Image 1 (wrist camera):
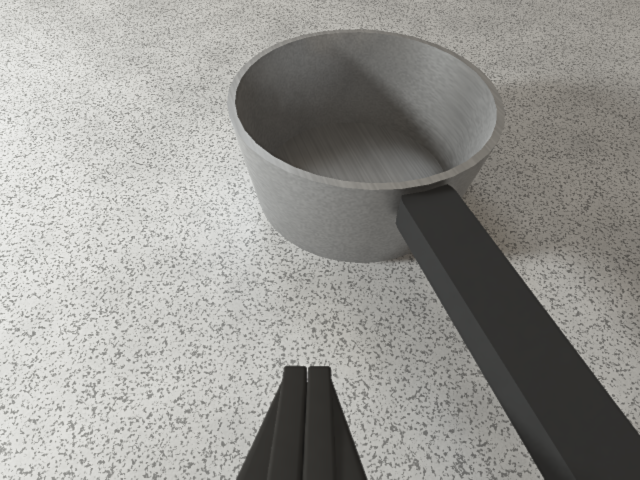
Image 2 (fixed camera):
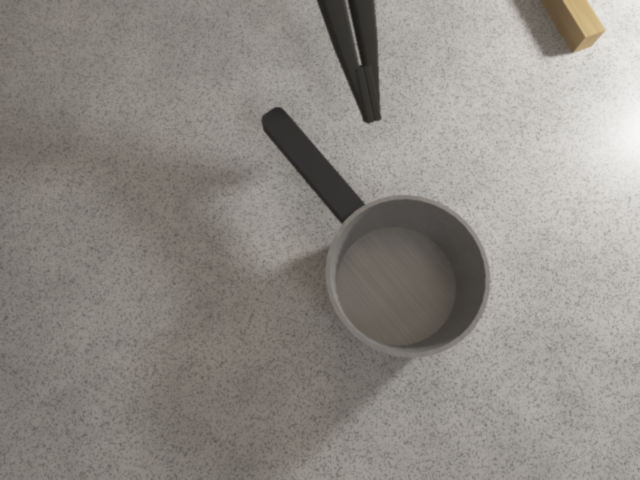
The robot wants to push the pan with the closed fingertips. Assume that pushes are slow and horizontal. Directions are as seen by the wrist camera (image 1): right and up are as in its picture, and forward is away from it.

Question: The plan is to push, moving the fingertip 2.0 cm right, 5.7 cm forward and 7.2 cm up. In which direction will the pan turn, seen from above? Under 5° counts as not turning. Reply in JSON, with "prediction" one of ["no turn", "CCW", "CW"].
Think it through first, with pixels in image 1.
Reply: The push goes from [307, 387] to [360, 164].
In image 1, it goes mostly up.
The center of mass is at [363, 162]. Projected to the push's height, it's at [369, 118].
The push's line passes through the center of mass.
Pushing up, through the center of mass, slides it with almost no turn.
Answer: {"prediction": "no turn"}

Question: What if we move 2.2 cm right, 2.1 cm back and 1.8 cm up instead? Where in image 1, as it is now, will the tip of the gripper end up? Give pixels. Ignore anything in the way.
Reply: [401, 341]

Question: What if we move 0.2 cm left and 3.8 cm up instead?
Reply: [300, 251]

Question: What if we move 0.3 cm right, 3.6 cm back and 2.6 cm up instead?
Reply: [319, 318]

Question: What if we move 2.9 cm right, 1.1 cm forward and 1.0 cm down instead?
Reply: [404, 407]
